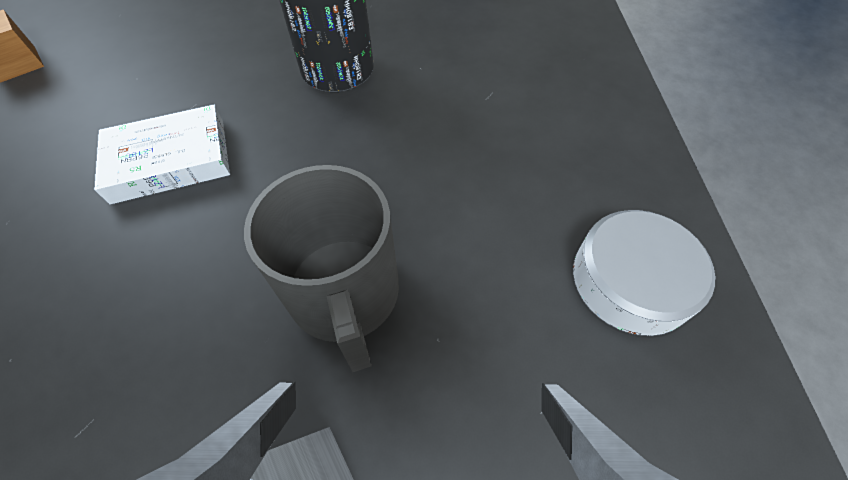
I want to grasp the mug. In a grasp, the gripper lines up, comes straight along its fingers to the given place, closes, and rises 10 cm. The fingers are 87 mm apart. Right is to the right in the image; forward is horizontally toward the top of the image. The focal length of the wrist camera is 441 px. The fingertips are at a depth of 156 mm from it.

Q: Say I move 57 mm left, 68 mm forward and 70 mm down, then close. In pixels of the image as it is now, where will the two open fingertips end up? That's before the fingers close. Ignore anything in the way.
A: (246, 300) and (398, 301)

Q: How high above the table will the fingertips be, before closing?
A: 61 mm

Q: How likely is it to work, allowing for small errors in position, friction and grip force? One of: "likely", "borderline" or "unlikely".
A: likely

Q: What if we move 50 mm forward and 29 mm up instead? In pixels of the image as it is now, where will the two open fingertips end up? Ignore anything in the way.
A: (296, 233) and (539, 234)

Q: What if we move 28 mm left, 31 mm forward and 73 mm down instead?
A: (288, 366) and (451, 367)

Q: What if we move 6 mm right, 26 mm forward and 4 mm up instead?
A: (318, 320) and (549, 321)

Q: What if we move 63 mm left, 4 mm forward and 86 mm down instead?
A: (218, 423) and (383, 424)

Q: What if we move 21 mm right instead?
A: (354, 394) and (600, 396)

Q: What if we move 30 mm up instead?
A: (269, 371) and (563, 373)

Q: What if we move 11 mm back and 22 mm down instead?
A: (305, 436) and (533, 438)

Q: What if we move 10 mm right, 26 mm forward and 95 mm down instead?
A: (363, 385) and (515, 386)
